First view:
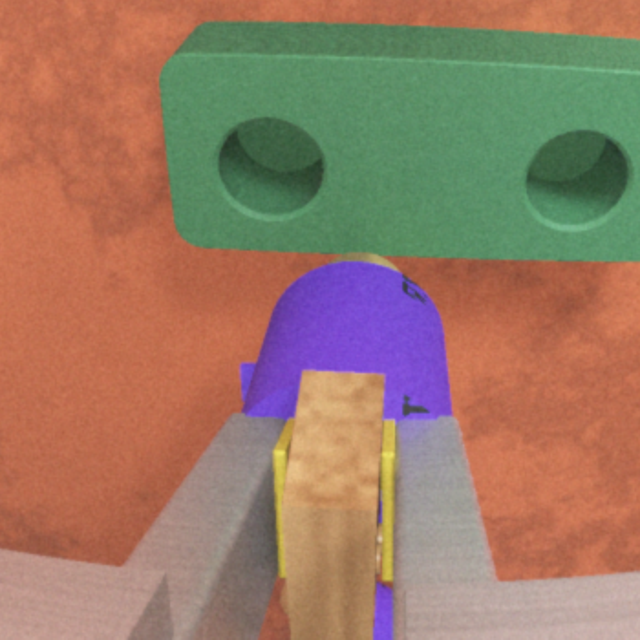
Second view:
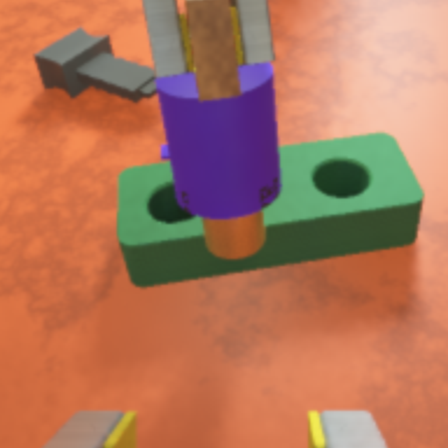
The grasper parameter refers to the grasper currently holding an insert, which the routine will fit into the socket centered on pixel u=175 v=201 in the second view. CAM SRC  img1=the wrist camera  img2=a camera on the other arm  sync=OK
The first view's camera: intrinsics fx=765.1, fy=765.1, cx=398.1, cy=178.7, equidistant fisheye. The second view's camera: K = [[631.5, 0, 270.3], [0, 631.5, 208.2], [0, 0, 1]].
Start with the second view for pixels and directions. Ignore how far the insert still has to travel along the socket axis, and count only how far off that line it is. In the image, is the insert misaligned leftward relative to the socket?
No

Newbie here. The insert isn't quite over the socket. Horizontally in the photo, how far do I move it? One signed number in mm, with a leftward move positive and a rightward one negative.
+19 mm

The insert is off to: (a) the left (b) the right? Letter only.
b

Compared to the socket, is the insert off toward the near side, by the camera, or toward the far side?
Toward the near side, 28 mm.

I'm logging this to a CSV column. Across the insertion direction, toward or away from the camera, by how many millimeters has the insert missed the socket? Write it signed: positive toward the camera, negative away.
28

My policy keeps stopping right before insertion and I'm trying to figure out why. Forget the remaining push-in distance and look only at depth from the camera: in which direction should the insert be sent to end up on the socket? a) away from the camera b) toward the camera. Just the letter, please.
a

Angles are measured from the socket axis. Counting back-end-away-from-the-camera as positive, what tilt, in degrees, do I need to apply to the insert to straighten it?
-10 degrees

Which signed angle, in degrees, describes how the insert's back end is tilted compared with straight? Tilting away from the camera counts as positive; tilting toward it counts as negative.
+10°

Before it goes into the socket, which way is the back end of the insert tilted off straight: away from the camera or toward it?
The back end is tilted 10° away from the camera.
